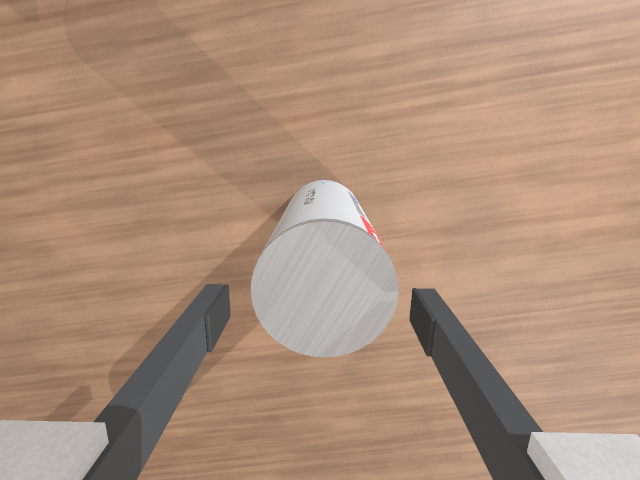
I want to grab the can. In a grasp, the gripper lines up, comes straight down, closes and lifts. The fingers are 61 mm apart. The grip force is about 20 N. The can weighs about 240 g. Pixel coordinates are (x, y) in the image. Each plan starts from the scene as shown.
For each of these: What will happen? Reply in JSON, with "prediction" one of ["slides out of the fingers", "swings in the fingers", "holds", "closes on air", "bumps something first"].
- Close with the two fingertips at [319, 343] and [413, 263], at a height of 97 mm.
{"prediction": "slides out of the fingers"}
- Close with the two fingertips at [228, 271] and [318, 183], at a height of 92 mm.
{"prediction": "slides out of the fingers"}
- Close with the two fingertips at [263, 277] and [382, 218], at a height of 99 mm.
{"prediction": "holds"}
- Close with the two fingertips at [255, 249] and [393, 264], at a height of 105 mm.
{"prediction": "holds"}
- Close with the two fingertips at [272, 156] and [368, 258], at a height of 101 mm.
{"prediction": "bumps something first"}
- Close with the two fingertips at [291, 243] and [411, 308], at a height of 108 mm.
{"prediction": "bumps something first"}
